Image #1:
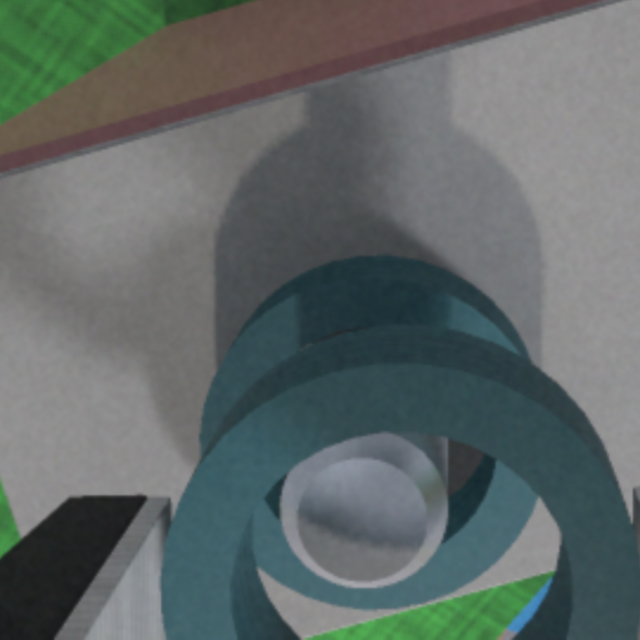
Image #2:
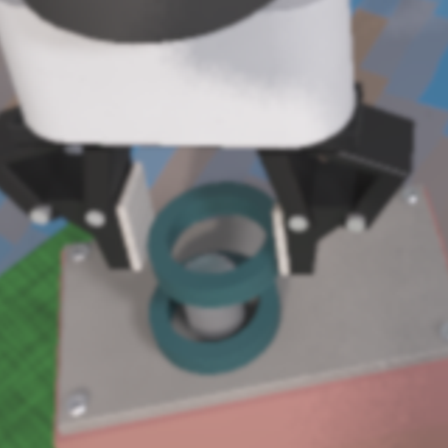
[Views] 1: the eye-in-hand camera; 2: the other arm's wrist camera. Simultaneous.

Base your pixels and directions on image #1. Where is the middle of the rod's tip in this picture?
[362, 520]
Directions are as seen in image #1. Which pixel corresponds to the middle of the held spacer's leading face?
[406, 533]
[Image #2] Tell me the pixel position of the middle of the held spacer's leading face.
[220, 252]
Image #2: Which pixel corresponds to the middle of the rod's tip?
[206, 273]
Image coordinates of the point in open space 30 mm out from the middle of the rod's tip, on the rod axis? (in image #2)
[190, 208]
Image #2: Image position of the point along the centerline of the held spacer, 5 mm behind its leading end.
[218, 241]
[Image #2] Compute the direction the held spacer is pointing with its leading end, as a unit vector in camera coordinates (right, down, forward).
[0.01, 0.73, 0.68]
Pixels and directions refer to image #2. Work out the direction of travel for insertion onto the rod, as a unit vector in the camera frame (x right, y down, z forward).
[0.01, 0.73, 0.68]
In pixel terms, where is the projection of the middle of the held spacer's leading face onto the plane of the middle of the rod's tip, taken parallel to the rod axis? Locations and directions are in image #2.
[224, 266]
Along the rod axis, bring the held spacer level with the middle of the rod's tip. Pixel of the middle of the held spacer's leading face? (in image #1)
[409, 493]
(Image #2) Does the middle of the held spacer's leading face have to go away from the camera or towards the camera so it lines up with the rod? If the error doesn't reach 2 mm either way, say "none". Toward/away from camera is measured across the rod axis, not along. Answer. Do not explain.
none
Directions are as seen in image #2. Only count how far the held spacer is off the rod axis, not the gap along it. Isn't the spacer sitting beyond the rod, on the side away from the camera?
Yes
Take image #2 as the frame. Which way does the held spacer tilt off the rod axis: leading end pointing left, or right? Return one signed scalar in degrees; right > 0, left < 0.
0.0
